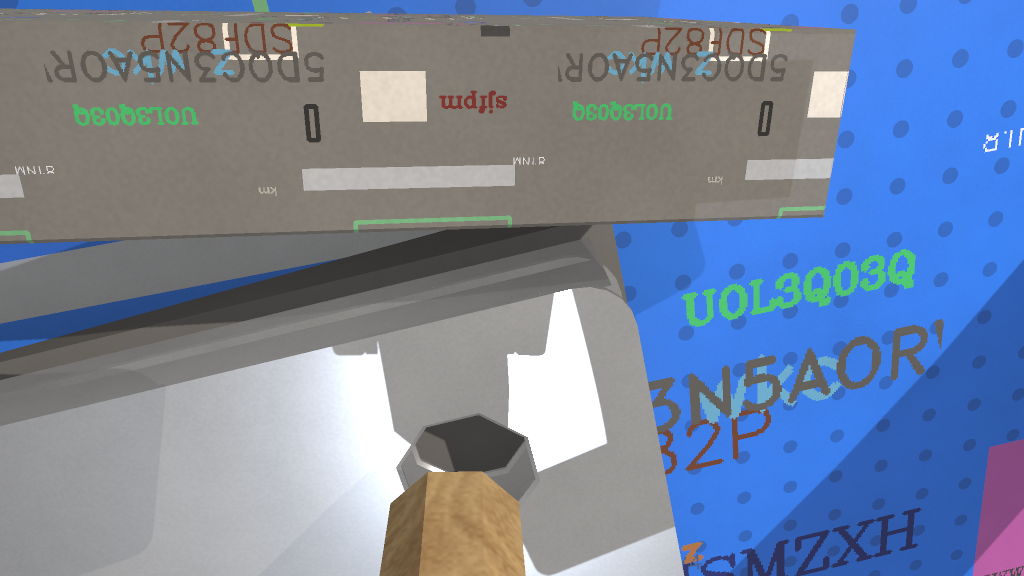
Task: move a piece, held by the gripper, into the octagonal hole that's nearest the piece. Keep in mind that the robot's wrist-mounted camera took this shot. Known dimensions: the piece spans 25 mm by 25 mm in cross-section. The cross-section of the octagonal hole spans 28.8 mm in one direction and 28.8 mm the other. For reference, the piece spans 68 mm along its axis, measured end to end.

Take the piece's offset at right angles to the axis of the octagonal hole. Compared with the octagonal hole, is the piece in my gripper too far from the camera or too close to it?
It's too close to the camera.
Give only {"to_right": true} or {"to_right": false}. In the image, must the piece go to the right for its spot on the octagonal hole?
{"to_right": true}
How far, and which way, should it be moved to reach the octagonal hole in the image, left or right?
3 mm right
